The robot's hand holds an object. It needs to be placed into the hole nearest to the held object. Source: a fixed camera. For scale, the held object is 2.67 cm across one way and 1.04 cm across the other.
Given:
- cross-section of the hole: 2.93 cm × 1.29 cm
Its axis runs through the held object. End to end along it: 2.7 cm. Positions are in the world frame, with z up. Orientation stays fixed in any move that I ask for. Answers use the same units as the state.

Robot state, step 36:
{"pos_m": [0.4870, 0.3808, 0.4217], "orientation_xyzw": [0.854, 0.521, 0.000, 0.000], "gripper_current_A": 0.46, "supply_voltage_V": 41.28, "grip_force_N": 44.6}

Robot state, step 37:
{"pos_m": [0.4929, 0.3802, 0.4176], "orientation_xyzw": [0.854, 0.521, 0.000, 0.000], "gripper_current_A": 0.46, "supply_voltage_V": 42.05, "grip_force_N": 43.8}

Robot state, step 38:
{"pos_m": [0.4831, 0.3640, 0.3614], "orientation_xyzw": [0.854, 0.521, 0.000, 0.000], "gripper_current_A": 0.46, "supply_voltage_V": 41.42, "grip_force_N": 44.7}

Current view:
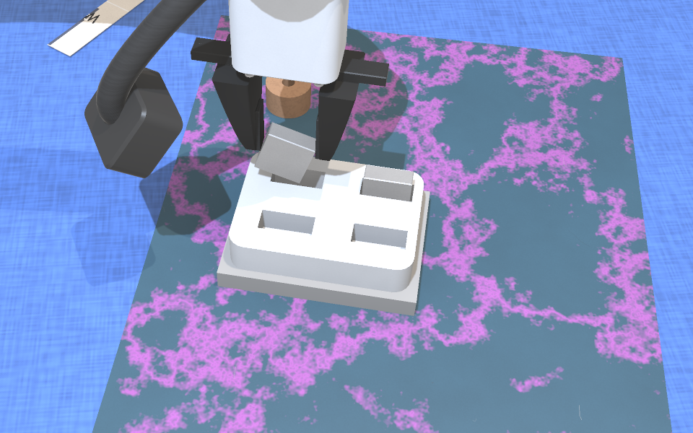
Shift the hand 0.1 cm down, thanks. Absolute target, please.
[0.4831, 0.3640, 0.3604]
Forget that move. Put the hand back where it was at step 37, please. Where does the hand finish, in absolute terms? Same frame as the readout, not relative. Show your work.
Now at [0.4831, 0.3640, 0.3614]
Move by [0.0098, 0.0162, 0.0562]
x: 0.4831 + 0.0098 = 0.4929
y: 0.3640 + 0.0162 = 0.3802
z: 0.3614 + 0.0562 = 0.4176
Final answer: [0.4929, 0.3802, 0.4176]
